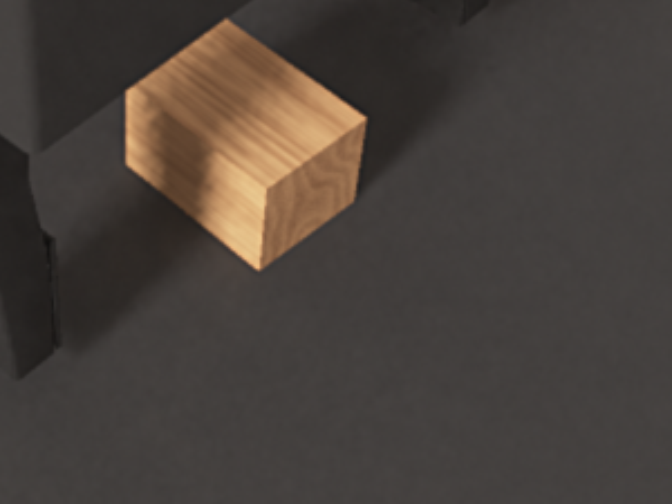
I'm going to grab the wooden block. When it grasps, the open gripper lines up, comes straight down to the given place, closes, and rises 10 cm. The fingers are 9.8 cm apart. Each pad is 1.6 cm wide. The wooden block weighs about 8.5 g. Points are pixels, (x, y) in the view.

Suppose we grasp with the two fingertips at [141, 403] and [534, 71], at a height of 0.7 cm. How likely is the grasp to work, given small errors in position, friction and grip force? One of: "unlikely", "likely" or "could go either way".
could go either way
